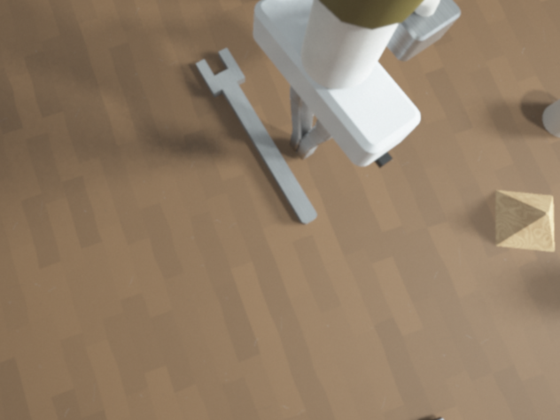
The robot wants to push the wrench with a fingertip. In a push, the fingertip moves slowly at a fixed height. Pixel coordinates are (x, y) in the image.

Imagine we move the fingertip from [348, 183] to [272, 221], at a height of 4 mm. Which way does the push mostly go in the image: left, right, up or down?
left

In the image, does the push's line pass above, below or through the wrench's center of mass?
Below it

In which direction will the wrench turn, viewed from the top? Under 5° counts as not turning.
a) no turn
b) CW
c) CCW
b
